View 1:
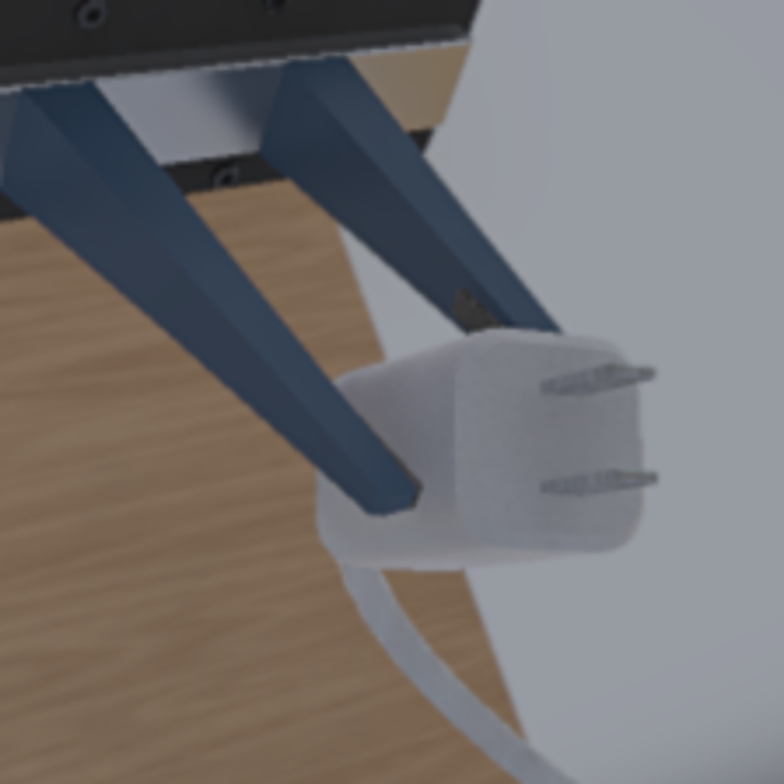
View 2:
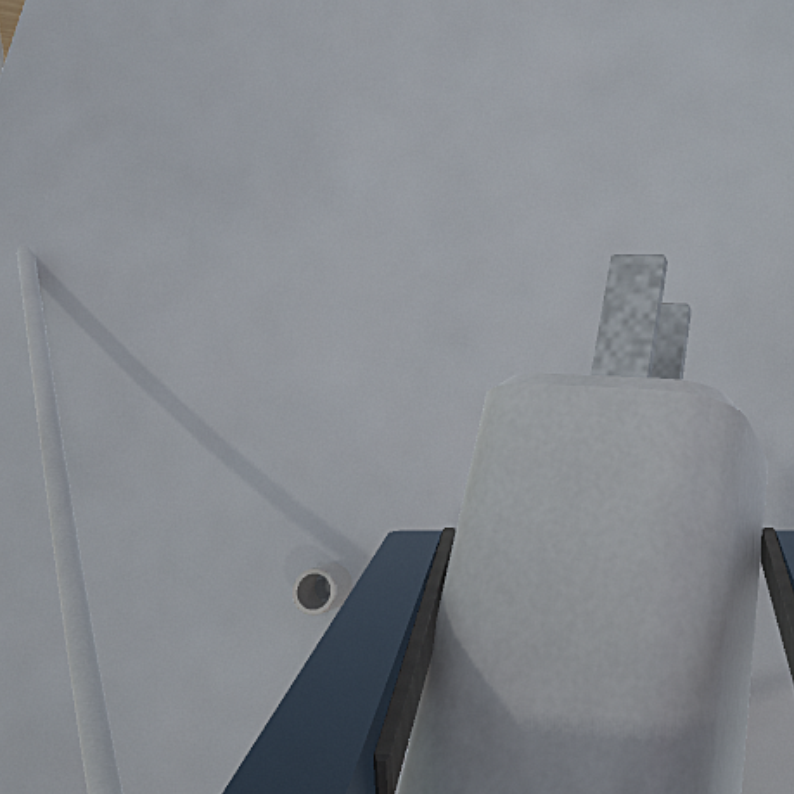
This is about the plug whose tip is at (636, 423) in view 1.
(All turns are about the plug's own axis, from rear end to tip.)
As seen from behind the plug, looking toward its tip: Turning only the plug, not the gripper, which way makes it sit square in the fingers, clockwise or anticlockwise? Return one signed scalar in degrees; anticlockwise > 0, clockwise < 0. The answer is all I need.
-16
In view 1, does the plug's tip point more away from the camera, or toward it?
toward
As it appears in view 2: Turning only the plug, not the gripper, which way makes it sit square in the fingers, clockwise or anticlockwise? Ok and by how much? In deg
clockwise, 16 deg
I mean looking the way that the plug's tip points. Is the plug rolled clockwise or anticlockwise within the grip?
anticlockwise
